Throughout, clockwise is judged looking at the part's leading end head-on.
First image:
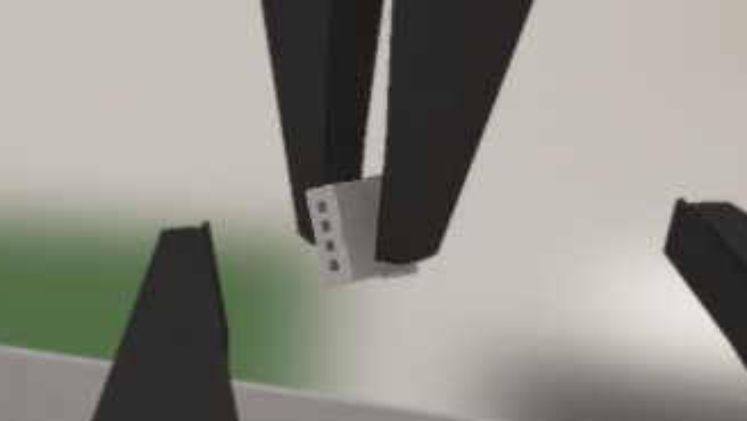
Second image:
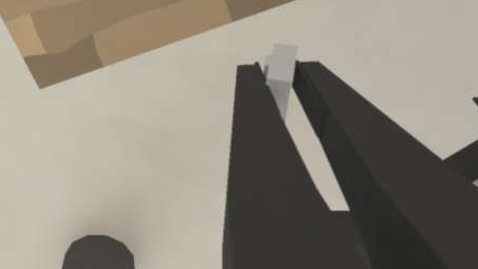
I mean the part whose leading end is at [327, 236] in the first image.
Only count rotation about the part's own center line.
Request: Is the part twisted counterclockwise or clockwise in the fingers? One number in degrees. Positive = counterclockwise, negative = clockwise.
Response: +20.3

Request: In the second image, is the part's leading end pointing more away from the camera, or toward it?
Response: away
